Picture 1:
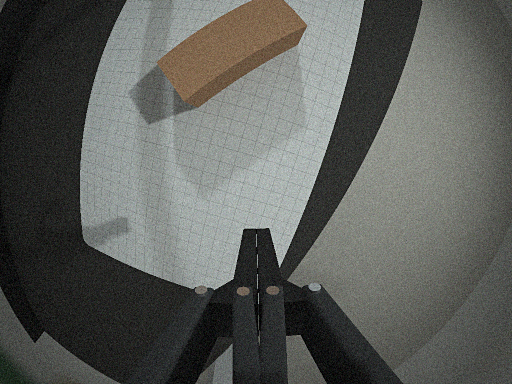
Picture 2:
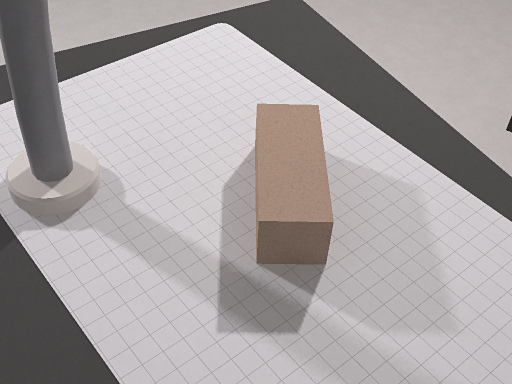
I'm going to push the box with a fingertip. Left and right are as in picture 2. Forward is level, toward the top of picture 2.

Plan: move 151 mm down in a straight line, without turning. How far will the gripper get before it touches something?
All the way
